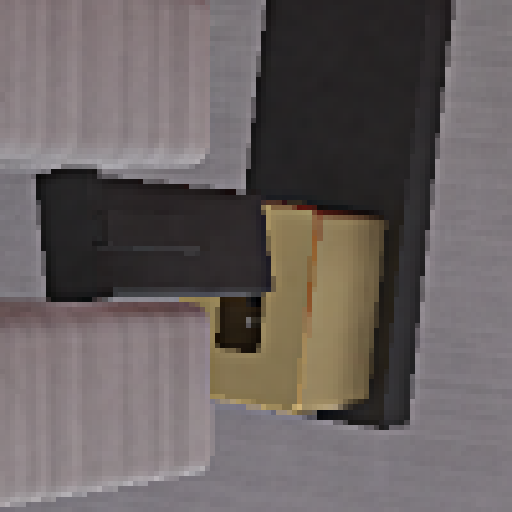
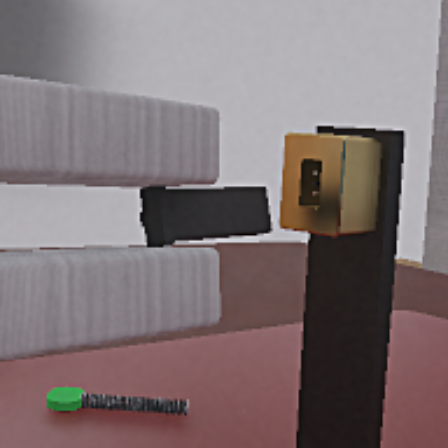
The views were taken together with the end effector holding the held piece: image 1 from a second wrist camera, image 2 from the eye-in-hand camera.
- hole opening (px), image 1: (241, 302)
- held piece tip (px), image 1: (249, 245)
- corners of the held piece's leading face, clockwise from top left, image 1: (222, 201), (264, 192), (276, 291), (233, 298)
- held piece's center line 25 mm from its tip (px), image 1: (87, 236)
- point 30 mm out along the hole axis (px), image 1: (44, 303)
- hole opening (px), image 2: (310, 183)
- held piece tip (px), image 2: (262, 210)
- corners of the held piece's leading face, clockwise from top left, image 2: (250, 190), (267, 186), (273, 232), (257, 235)
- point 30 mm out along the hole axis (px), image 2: (203, 183)
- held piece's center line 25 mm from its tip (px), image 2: (164, 215)
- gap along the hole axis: 7.9 mm
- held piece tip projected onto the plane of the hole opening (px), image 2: (287, 209)
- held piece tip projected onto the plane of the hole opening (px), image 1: (294, 247)
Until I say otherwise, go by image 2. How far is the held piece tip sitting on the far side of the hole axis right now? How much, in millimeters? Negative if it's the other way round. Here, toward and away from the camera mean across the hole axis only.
5.9
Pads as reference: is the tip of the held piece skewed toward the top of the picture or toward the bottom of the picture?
up
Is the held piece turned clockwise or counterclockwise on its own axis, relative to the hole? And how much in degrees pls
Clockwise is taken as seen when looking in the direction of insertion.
counterclockwise, 15°
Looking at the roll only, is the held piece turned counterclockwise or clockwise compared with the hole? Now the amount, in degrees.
counterclockwise, 15°
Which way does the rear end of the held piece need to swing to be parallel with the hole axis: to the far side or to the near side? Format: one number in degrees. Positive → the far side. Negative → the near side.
-2
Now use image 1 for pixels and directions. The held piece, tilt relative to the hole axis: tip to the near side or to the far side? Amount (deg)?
far side, 2°
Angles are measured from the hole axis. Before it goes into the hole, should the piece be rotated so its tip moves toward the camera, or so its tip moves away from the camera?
It should be rotated so its tip moves toward the camera.
